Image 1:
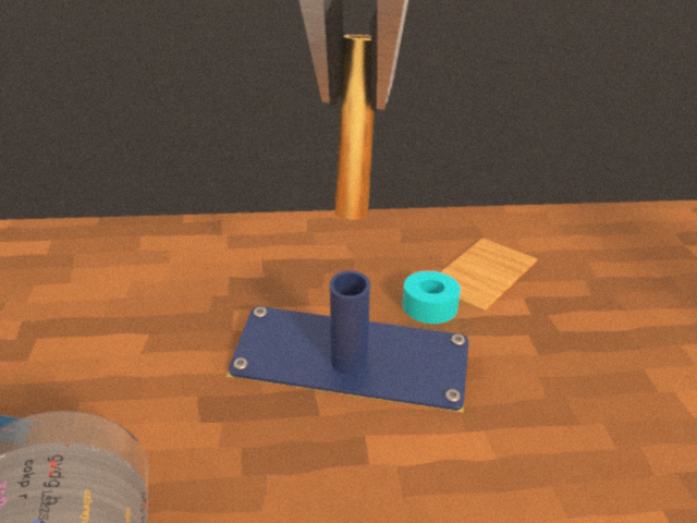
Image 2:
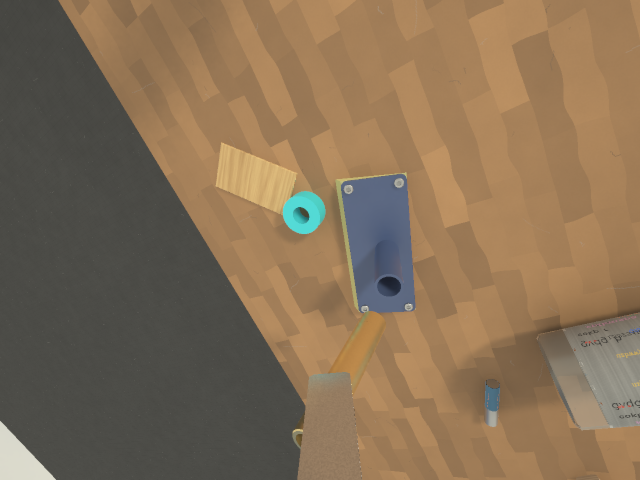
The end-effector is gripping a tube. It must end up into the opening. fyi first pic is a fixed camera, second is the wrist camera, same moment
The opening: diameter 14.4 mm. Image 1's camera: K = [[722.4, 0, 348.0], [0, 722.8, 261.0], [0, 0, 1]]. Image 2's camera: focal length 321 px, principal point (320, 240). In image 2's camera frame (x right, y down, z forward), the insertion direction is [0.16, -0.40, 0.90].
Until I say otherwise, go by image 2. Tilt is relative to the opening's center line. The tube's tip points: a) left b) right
b
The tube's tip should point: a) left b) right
a
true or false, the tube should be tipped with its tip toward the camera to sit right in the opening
false
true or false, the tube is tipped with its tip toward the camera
true
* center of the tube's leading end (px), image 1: (351, 213)
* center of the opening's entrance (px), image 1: (349, 284)
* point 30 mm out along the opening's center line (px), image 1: (350, 231)
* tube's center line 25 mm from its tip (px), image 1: (354, 155)
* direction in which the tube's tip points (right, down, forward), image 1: [-0.05, 0.91, 0.40]
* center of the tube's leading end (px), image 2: (373, 321)
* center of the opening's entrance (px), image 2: (389, 286)
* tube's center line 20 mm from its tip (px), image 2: (359, 347)
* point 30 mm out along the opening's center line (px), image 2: (390, 317)
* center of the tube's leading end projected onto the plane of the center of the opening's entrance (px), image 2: (374, 289)
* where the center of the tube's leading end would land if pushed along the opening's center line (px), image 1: (350, 270)
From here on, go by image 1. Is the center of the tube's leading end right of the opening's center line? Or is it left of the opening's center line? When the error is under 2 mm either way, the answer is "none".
none
